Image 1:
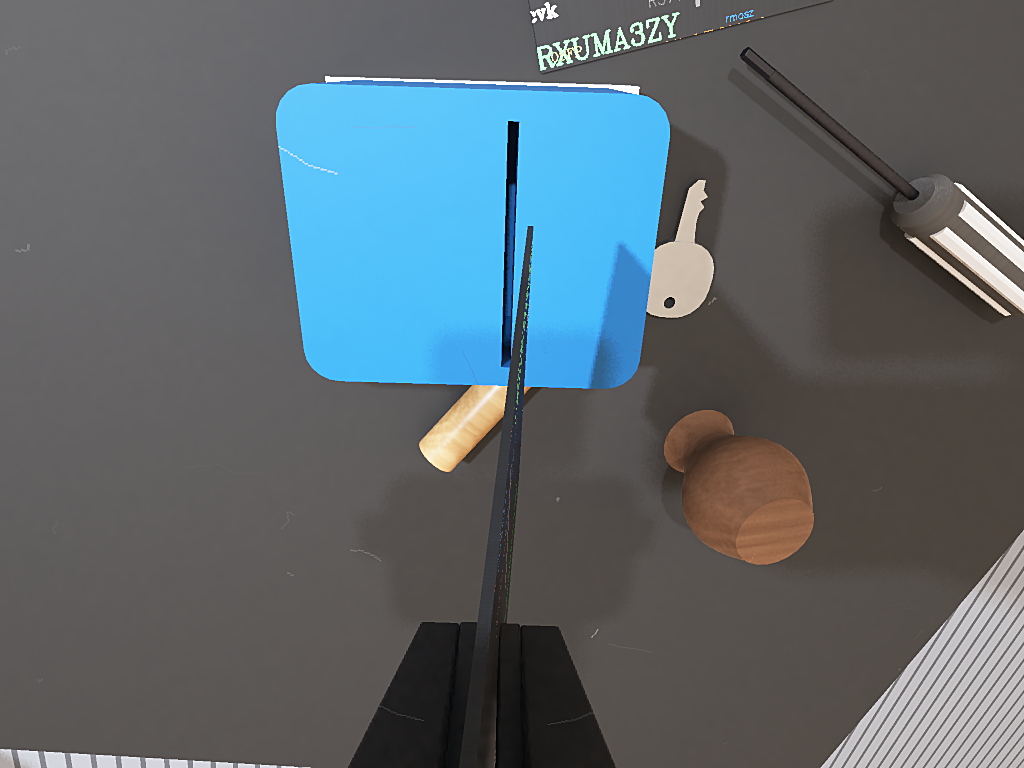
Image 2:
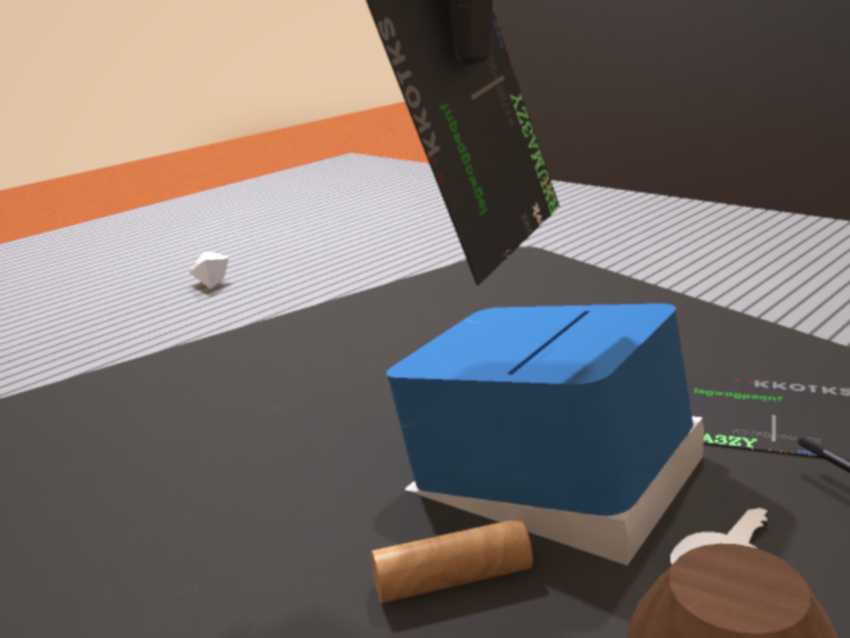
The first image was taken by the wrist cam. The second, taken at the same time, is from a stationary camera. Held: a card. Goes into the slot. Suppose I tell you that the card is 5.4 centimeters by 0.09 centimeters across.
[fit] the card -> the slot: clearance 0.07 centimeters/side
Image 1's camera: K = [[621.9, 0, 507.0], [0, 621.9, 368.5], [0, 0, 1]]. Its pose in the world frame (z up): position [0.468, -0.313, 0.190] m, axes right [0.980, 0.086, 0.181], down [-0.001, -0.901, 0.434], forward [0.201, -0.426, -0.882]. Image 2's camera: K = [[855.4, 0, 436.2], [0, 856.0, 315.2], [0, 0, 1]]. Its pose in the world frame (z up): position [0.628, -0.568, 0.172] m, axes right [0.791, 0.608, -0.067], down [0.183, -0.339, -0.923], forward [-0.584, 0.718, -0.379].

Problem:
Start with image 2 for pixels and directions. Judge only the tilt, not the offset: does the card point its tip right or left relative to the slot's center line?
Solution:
right
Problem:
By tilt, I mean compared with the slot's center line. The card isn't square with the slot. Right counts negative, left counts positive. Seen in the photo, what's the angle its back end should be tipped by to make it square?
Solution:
-8°
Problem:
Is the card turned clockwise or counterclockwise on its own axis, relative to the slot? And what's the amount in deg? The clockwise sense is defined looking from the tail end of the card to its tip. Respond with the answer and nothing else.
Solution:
0 degrees
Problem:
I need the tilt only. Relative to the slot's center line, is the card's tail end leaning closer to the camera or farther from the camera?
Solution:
closer
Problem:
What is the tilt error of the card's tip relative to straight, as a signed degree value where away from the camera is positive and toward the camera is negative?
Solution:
+6°
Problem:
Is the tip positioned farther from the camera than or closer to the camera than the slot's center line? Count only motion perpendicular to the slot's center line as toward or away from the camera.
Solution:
closer
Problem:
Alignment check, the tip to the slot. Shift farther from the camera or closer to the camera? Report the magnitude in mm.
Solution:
10.7 mm farther
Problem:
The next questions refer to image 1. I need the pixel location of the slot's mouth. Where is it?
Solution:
(509, 255)
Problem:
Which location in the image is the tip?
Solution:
(522, 369)
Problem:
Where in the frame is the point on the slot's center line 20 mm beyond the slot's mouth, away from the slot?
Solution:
(508, 283)
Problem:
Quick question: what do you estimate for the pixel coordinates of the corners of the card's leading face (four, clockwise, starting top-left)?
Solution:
(527, 233), (533, 234), (519, 473), (514, 472)
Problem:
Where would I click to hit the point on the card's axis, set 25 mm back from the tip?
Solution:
(513, 467)
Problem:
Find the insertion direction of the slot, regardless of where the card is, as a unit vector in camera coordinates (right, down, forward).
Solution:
[0.01, -0.44, 0.90]
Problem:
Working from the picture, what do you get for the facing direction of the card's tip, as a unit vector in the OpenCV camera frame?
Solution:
[0.08, -0.57, 0.82]
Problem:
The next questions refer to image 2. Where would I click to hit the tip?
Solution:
(521, 243)
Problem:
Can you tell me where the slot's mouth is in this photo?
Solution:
(551, 340)
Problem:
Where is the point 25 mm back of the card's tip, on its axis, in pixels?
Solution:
(493, 167)
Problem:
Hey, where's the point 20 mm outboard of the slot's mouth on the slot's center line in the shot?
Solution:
(539, 282)
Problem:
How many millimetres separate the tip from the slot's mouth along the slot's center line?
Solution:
35.7 mm
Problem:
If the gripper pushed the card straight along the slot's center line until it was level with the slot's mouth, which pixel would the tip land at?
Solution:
(543, 353)
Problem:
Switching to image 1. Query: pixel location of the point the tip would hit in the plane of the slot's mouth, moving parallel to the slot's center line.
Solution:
(520, 301)
